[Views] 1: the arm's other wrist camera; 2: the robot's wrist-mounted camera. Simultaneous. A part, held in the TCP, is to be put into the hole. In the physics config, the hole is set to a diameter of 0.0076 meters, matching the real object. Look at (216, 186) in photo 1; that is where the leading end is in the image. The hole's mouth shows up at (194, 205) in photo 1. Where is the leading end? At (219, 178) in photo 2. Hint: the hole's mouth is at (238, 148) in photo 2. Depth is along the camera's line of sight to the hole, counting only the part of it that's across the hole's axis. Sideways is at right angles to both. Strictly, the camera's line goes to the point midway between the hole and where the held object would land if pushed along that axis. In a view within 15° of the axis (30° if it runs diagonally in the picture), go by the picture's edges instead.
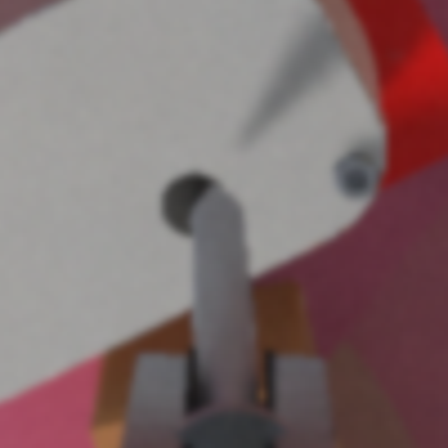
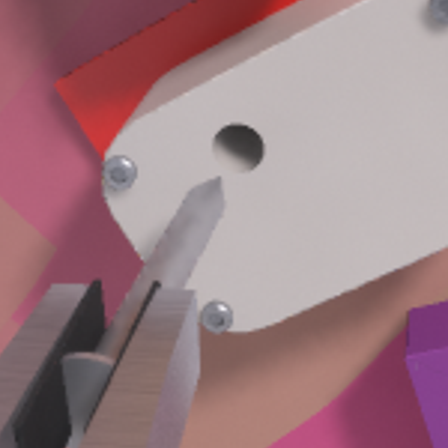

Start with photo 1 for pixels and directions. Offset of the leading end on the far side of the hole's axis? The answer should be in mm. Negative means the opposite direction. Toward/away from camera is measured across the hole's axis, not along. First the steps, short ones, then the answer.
Photo 1: leading end at (216, 186), hole at (194, 205)
Photo 2: leading end at (219, 178), hole at (238, 148)
Let g be the gap along the axis, d the offset away from photo 1's camera, and s the offset to the right in photo 1
s ≈ 2.2 mm
In photo 1 it looks -2.2 mm out along the axis: 0.41 g + 0.91 d - 0.01 s = -2.2
In photo 2 it looks 5.0 mm out along the axis: 0.41 g - 0.85 d + 0.34 s = 5.0
Solving: g = 2.8 mm, d = -3.7 mm
Answer: -3.7
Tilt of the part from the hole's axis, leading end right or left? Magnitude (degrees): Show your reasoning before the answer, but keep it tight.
Leading end at (216, 186)
50 mm back along its center line: (229, 431)
If it were straight, that would be at (204, 432)
The difference has a component of 25.4 px right
At about 12.08 px/mm, that's 25.4 / 12.08 = 2.1 mm
Its tail end leans asin(2.1 / 50) = 2° that way, so its leading end points left
Answer: left, 2 degrees
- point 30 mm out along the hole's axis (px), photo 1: (184, 337)
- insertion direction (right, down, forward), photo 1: [-0.03, -0.23, 0.97]
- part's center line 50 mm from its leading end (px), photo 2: (113, 370)
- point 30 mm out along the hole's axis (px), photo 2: (195, 242)
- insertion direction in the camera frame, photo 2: [0.08, -0.53, 0.84]
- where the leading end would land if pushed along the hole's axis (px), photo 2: (222, 170)
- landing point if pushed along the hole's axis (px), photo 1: (217, 175)
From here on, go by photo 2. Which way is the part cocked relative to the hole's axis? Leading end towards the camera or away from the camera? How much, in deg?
towards, 1 degree
